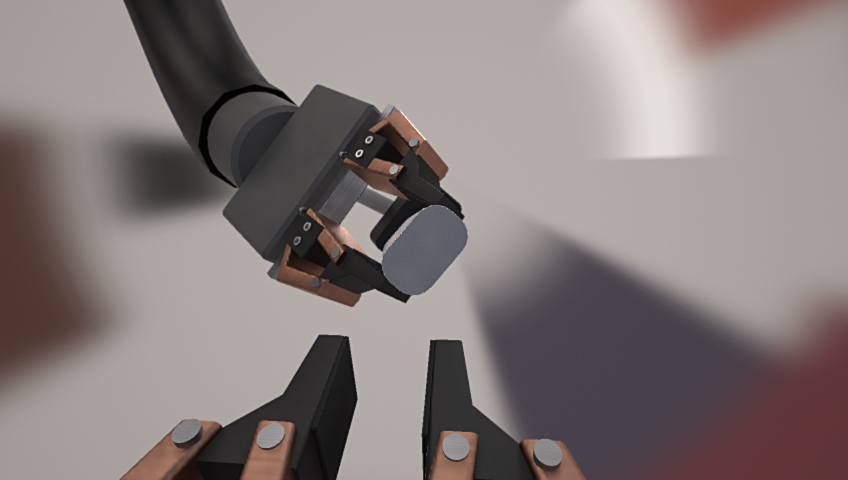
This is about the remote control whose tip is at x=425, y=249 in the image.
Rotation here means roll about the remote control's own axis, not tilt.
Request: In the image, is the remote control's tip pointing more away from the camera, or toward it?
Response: toward

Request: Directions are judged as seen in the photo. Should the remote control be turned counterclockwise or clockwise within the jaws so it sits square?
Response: counterclockwise

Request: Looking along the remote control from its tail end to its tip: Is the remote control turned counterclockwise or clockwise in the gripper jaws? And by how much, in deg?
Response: counterclockwise, 6 deg

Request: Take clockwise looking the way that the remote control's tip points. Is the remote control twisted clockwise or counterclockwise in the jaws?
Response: counterclockwise

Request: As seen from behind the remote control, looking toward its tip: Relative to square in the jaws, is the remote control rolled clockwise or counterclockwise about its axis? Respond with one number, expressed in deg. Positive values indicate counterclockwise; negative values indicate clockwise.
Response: 6
